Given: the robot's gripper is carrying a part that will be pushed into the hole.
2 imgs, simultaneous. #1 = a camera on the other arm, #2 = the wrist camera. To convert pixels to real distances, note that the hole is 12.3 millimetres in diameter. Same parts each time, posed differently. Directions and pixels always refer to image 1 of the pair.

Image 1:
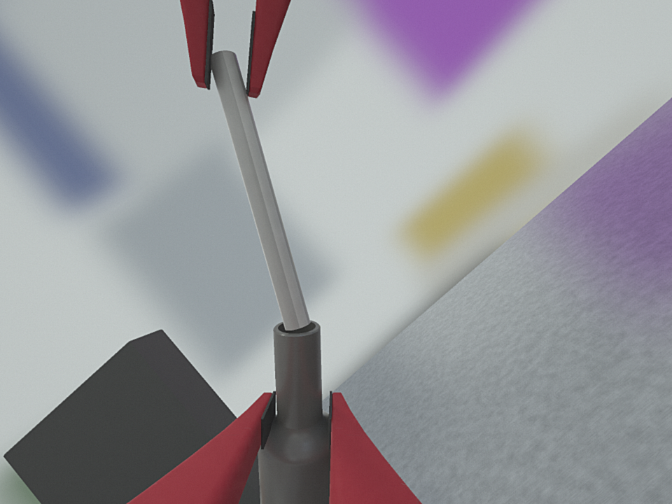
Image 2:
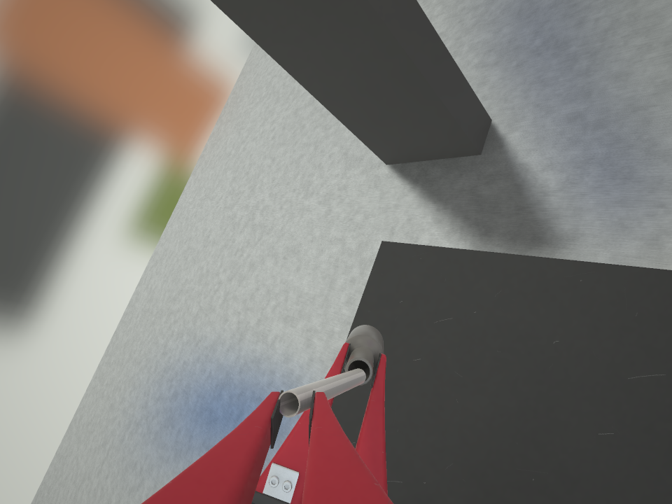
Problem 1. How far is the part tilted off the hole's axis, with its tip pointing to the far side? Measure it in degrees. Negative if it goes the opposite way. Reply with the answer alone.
-6
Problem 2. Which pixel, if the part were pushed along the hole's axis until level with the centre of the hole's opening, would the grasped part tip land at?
(298, 329)

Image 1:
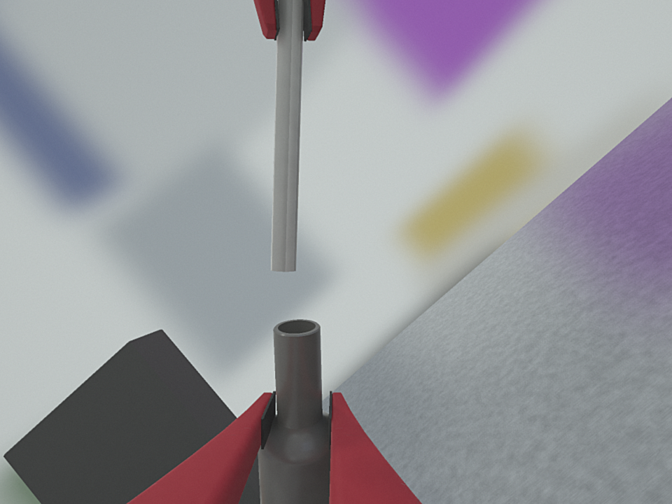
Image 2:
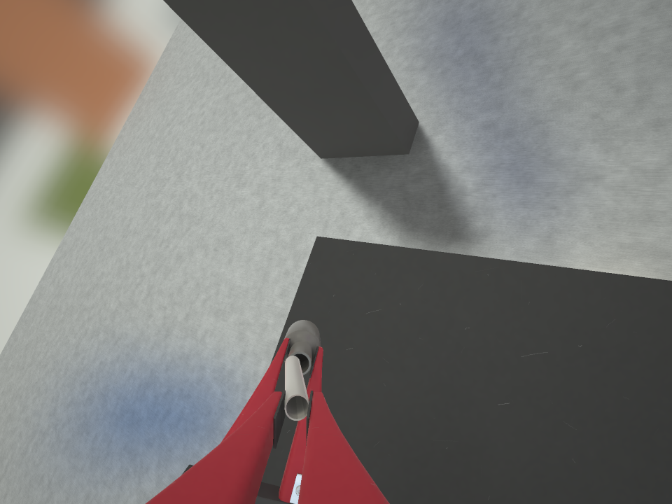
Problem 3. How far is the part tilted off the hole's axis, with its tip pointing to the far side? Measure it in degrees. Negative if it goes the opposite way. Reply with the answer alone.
-5
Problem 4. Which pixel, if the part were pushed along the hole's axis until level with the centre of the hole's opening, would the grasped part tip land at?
(285, 322)

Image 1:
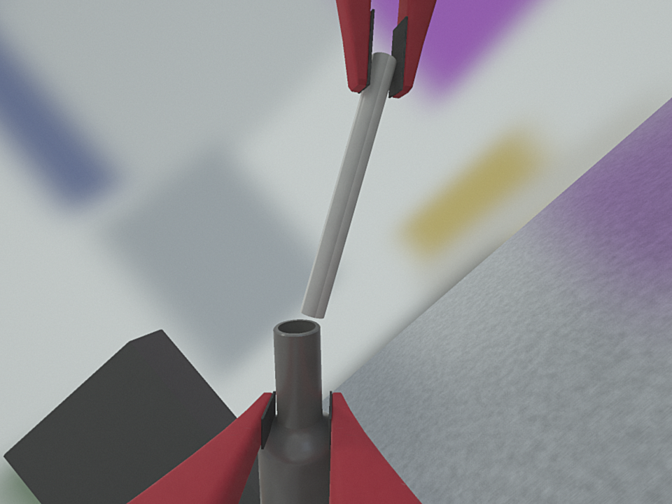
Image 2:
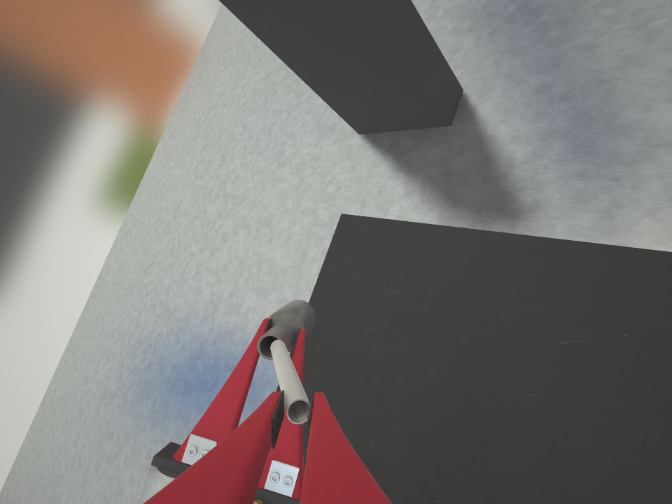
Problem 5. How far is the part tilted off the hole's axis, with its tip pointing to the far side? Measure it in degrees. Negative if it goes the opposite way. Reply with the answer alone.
-4
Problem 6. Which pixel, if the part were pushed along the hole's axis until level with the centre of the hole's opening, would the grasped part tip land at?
(312, 324)

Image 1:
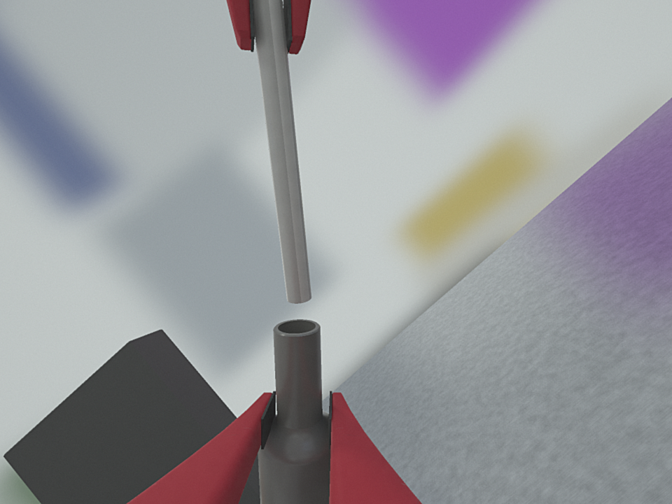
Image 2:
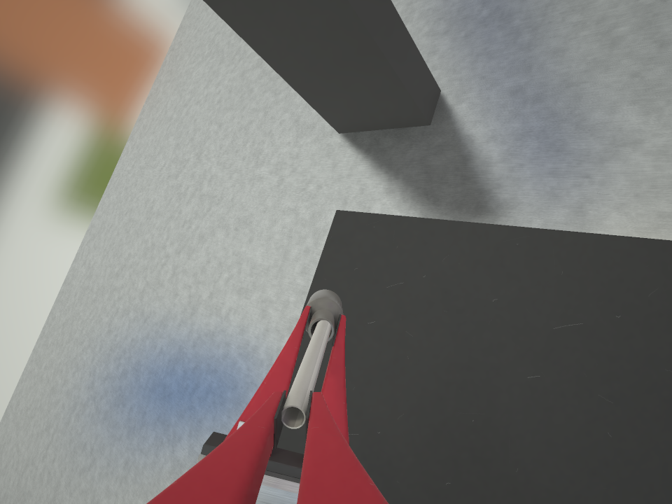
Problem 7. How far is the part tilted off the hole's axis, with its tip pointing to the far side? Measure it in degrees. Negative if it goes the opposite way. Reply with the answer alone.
9
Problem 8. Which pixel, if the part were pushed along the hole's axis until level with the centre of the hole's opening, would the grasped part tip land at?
(300, 322)

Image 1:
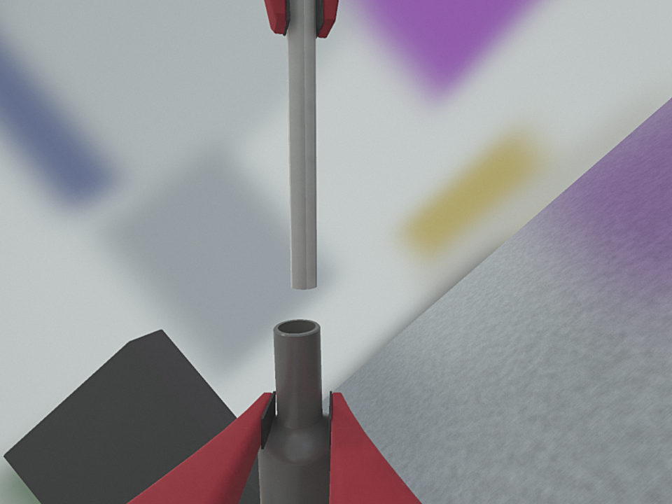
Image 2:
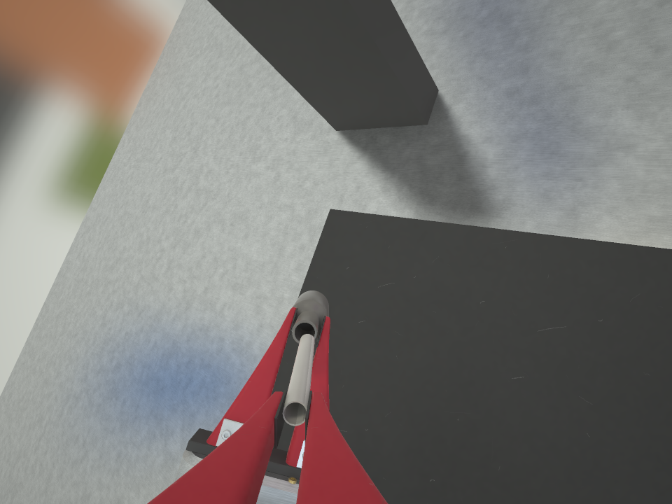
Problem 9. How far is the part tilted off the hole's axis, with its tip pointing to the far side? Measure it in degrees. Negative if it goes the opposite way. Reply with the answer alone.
1
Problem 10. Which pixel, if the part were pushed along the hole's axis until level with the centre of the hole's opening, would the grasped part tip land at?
(305, 327)

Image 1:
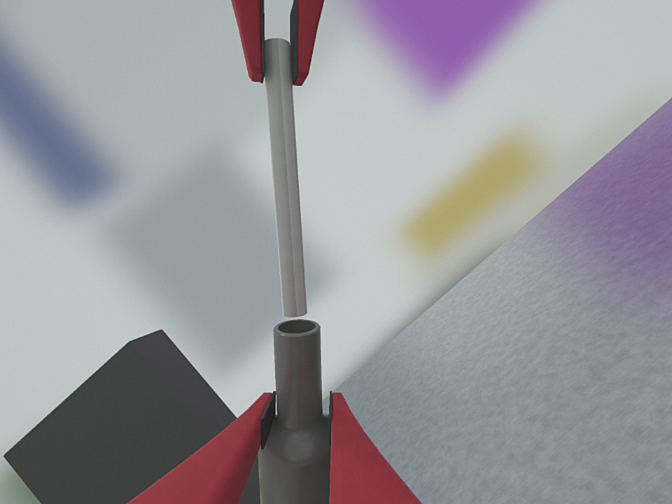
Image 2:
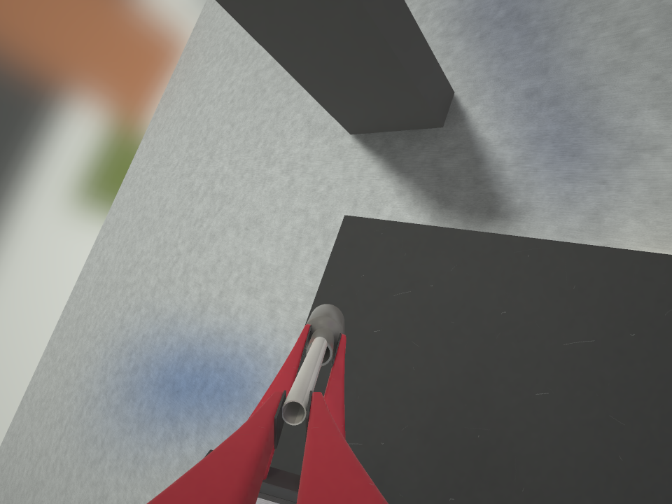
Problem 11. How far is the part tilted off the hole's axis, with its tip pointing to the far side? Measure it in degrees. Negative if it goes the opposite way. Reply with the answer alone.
0
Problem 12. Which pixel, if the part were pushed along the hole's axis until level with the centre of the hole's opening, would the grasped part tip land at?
(295, 320)
